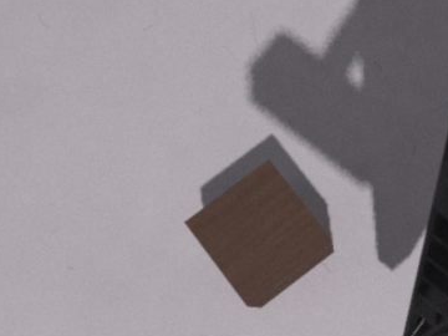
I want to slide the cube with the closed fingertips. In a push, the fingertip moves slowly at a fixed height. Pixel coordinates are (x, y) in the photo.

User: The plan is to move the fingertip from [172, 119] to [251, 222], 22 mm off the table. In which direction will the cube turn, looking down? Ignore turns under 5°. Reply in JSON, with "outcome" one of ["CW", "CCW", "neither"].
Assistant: {"outcome": "neither"}
